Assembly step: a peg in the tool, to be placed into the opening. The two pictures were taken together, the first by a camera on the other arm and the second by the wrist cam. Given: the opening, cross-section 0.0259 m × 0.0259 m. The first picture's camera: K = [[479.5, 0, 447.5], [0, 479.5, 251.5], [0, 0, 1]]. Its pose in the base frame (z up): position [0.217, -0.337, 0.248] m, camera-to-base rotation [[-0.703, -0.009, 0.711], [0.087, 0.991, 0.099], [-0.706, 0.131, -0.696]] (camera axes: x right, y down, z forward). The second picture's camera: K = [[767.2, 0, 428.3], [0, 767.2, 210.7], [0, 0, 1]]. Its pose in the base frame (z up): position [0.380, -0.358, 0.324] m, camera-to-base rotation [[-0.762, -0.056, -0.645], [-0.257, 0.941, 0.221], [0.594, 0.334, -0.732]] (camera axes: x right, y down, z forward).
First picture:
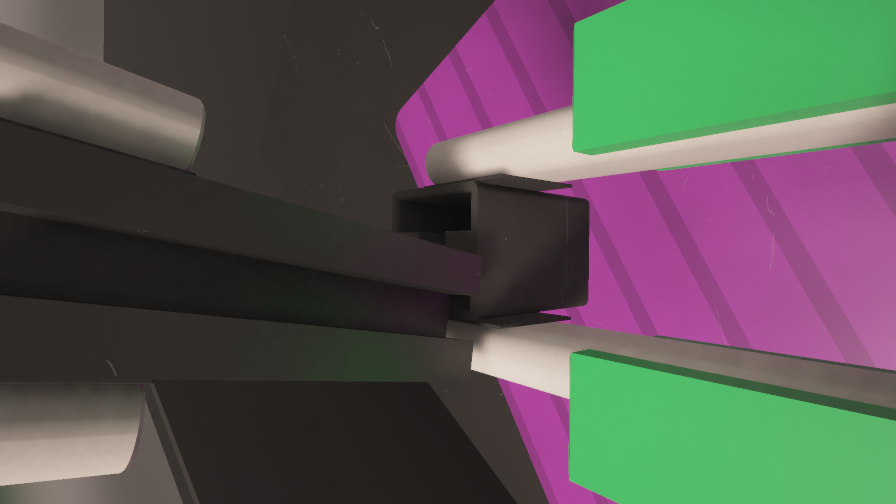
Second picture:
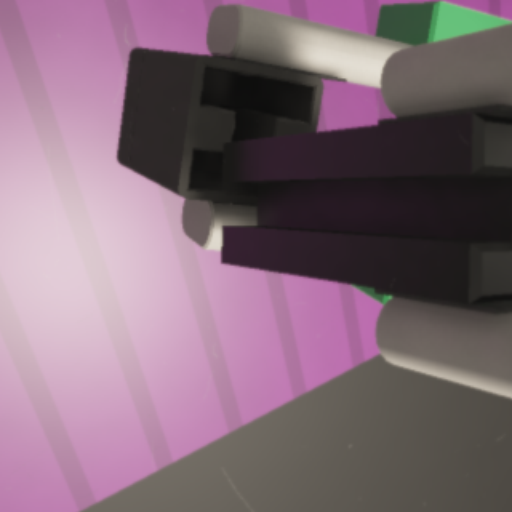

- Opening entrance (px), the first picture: (430, 250)
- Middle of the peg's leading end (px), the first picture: (437, 315)
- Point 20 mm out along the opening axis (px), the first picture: (358, 249)
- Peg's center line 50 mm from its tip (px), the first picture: (204, 282)
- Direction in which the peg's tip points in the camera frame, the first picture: [0.70, 0.19, 0.68]
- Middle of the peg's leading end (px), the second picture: (273, 204)
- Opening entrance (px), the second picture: (254, 135)
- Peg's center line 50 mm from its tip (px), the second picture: (411, 207)
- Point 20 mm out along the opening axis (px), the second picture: (297, 148)
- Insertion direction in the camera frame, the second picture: [-0.60, -0.20, 0.77]
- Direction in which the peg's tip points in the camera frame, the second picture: [-0.64, -0.02, 0.77]
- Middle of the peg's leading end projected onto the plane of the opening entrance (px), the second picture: (268, 202)
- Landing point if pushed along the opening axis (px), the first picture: (445, 314)
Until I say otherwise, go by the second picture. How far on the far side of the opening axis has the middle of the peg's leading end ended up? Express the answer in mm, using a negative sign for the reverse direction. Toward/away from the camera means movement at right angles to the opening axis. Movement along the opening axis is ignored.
8.9
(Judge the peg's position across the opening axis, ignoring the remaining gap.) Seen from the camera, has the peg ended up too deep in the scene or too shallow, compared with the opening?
Too deep
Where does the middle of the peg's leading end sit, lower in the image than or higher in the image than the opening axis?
Lower
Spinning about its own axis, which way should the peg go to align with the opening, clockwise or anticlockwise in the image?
It should go clockwise.
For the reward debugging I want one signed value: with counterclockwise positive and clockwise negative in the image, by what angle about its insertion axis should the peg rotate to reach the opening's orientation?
-3°
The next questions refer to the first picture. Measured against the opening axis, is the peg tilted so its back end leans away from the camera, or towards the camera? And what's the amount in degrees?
Towards, 2°
